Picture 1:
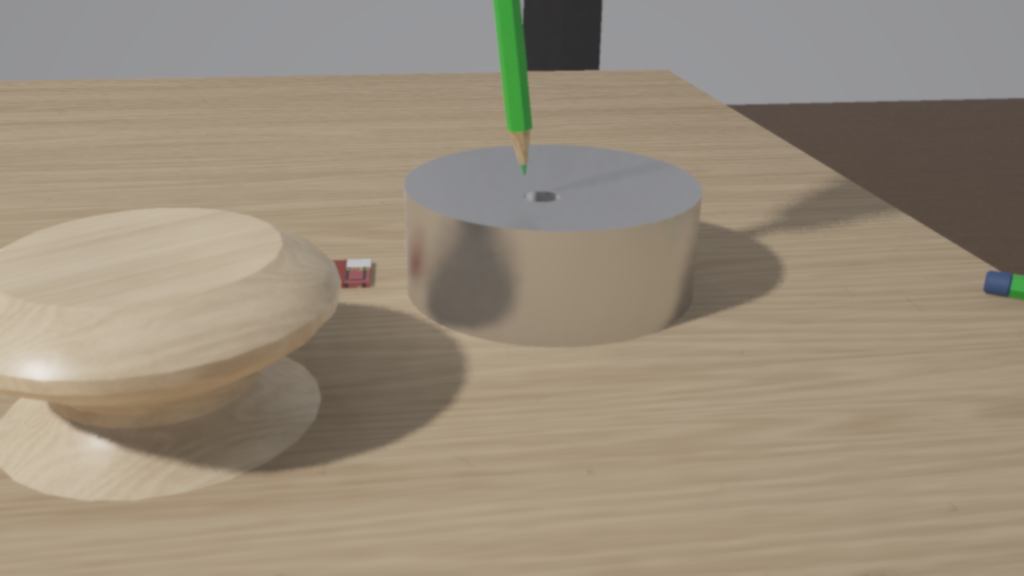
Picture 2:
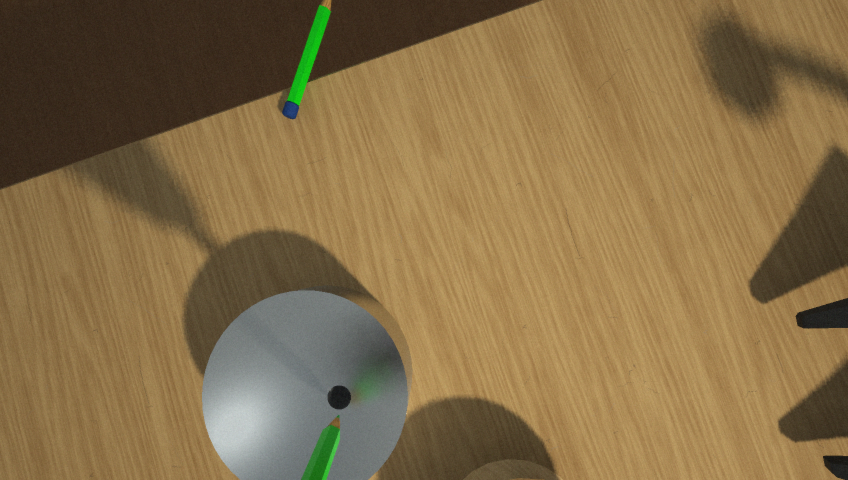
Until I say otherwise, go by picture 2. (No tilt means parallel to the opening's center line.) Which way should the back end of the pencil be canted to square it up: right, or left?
It should be canted left.

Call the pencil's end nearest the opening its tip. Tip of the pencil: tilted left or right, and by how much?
Left by 3°

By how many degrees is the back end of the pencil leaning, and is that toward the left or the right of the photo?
3°, toward the right.

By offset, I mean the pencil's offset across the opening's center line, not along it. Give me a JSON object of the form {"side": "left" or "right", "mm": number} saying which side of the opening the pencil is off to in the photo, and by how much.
{"side": "right", "mm": 1.8}

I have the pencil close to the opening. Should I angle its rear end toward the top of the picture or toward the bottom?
Top

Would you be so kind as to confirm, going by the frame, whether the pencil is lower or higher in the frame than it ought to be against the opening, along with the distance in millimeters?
Lower, 5.8 mm

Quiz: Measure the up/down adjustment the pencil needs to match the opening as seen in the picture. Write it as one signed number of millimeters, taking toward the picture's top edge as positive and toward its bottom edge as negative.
+5.8 mm

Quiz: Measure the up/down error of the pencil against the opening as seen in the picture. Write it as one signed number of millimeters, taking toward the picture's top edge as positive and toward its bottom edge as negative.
-5.8 mm
